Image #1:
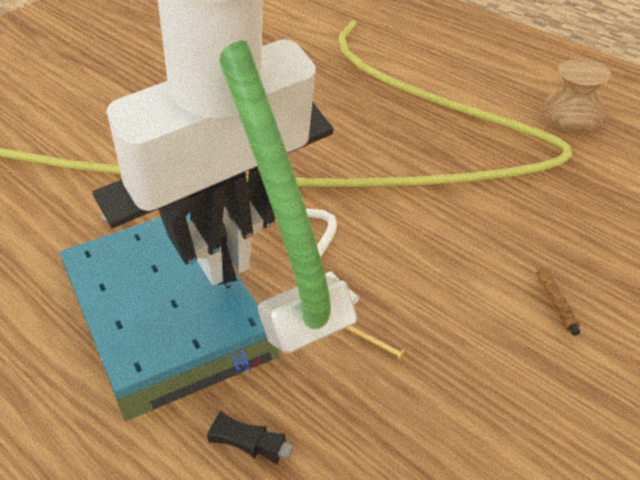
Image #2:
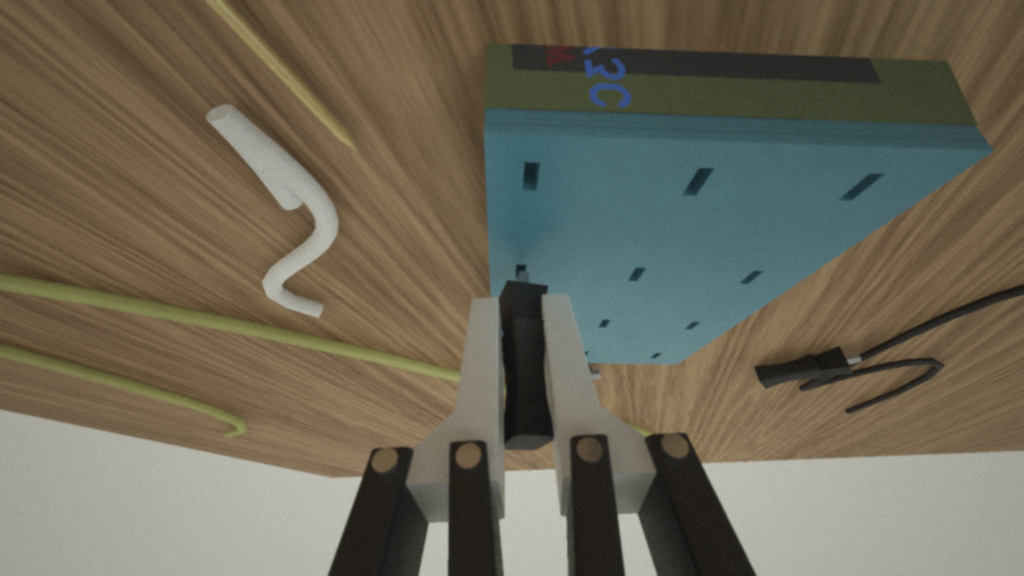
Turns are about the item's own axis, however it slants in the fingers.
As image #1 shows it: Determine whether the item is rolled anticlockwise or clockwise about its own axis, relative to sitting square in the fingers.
Clockwise

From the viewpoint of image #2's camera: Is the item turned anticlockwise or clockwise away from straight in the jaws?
Clockwise

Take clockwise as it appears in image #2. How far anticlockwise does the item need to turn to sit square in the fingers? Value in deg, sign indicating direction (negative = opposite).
18
